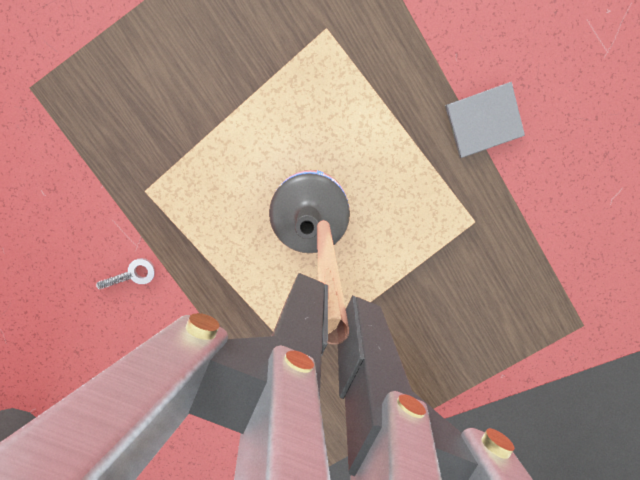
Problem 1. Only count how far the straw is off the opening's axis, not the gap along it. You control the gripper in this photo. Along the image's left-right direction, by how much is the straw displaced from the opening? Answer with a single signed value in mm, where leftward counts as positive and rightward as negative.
-8.9 mm
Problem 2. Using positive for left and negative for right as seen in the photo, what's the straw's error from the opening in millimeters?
-8.9 mm
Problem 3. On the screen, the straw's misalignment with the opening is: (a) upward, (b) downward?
(a) upward
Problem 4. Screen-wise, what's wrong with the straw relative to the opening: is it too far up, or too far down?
It's too far up on the screen.
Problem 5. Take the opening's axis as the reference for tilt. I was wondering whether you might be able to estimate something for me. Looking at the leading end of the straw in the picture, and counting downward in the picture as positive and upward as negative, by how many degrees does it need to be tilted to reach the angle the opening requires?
-2.4°
